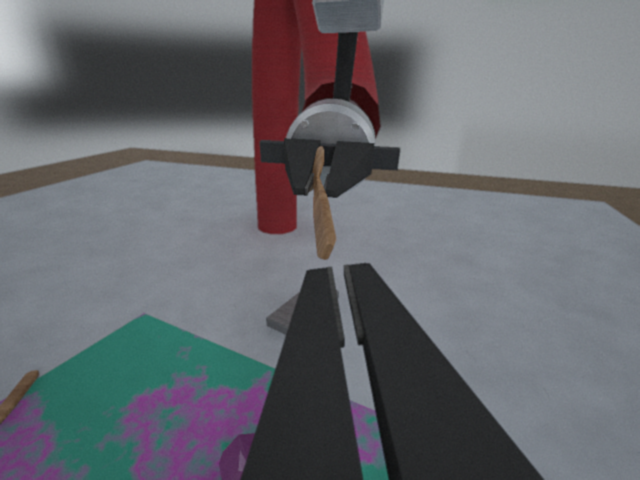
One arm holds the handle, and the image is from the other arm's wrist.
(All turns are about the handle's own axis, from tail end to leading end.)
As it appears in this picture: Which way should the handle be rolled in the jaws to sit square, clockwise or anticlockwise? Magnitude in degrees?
Anticlockwise, 20 degrees

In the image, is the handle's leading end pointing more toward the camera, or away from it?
Toward

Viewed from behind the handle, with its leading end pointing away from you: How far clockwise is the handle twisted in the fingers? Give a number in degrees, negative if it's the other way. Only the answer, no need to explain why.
-20

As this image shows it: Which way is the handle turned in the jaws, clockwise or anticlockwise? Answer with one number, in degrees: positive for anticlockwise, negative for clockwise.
-20
